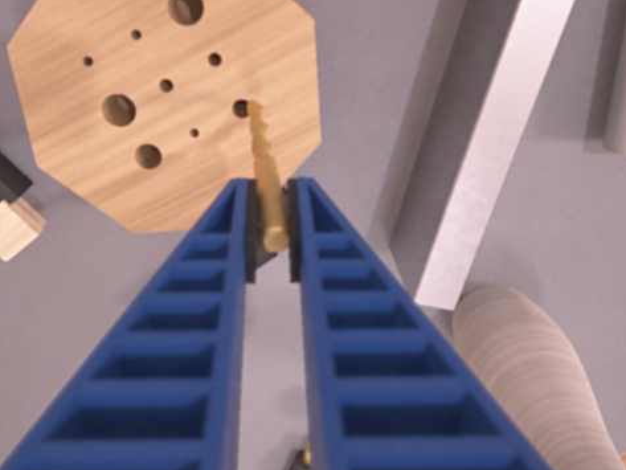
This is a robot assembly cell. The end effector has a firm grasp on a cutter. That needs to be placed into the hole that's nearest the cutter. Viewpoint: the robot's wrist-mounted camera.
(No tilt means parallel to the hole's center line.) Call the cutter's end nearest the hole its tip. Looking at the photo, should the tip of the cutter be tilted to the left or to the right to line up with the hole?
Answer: To the right.
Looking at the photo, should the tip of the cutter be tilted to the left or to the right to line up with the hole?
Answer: To the right.
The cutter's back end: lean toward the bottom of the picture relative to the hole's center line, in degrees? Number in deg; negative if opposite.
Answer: 5
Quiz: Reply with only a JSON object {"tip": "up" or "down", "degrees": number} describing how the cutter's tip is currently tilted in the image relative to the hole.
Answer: {"tip": "up", "degrees": 5}
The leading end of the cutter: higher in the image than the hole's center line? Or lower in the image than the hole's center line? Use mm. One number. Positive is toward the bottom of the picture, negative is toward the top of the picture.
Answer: -3.1
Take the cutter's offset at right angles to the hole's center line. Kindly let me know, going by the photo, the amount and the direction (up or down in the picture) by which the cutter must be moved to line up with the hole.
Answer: Down, 3.1 mm
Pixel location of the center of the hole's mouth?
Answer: (241, 108)
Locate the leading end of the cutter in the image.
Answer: (256, 105)
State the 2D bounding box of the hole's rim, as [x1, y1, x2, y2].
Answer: [231, 99, 251, 118]
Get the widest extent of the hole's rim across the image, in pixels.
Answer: 20 px
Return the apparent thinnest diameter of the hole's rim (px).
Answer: 19 px
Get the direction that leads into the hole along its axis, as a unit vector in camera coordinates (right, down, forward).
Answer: [-0.01, -0.37, 0.93]
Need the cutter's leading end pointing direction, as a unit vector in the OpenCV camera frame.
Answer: [-0.08, -0.45, 0.89]
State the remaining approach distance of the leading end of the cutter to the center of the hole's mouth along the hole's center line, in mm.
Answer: Hard to tell when looking along the axis: roughly 4 to 24 mm. A look from the side would settle it.
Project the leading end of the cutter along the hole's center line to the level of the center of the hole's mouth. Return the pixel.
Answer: (256, 99)
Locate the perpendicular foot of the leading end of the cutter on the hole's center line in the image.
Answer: (240, 115)
